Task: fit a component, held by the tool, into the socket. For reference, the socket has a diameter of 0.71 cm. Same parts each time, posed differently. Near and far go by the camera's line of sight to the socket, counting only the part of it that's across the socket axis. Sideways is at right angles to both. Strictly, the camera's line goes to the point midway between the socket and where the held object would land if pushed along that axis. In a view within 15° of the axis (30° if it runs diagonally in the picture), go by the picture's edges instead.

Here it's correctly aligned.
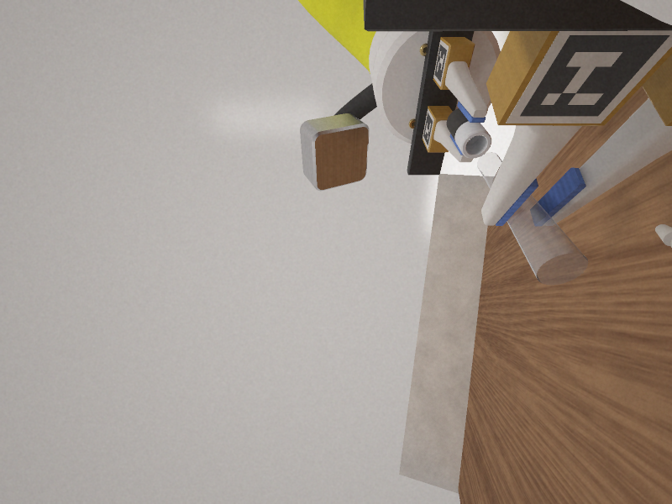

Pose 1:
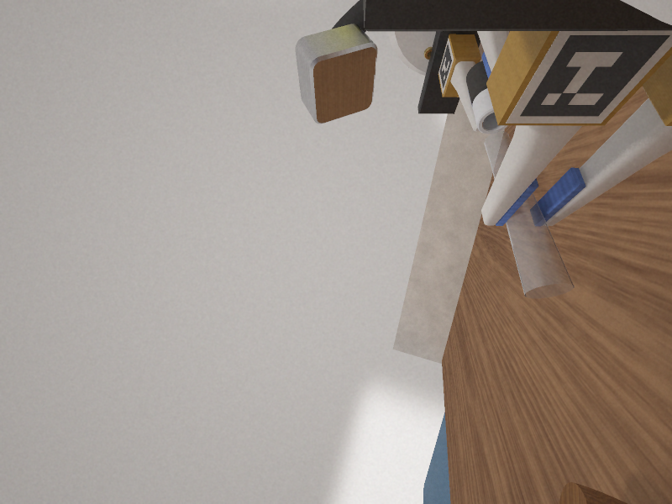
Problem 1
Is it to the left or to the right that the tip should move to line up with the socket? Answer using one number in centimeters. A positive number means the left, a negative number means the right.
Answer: -0.10

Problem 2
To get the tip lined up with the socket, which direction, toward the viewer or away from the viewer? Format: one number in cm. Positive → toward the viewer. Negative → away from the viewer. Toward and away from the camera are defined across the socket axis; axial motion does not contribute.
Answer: 0.07

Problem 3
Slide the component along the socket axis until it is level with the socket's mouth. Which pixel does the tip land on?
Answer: (492, 124)

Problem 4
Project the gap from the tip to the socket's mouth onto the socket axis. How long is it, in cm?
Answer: 0.63 cm

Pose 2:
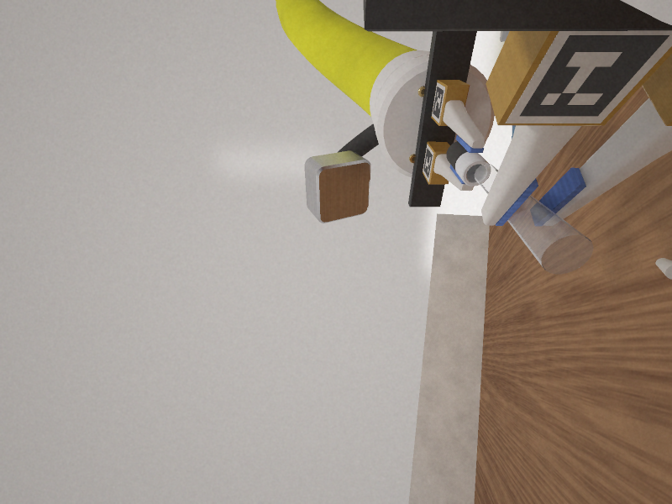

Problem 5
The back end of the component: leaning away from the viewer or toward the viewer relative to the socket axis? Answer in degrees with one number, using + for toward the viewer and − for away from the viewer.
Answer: 2

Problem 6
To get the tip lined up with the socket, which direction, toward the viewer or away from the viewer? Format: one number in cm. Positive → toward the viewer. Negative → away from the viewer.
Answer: -0.40

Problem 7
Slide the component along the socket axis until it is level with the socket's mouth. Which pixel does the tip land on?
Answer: (475, 162)

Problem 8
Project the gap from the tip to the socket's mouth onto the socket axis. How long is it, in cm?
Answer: 0.95 cm

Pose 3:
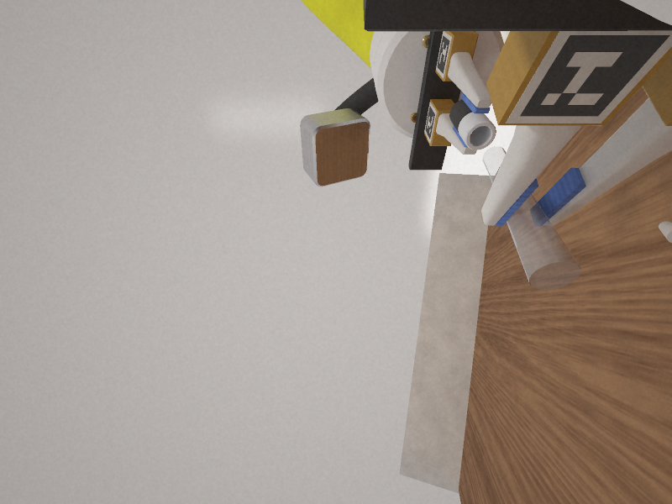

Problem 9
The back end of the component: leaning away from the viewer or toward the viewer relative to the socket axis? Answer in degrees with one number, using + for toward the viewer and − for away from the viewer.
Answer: -2

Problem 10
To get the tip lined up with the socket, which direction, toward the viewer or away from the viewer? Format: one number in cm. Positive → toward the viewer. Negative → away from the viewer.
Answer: 0.12

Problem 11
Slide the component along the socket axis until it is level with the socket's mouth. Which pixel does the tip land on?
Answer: (481, 139)

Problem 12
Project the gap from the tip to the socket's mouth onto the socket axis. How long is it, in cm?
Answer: 1.19 cm
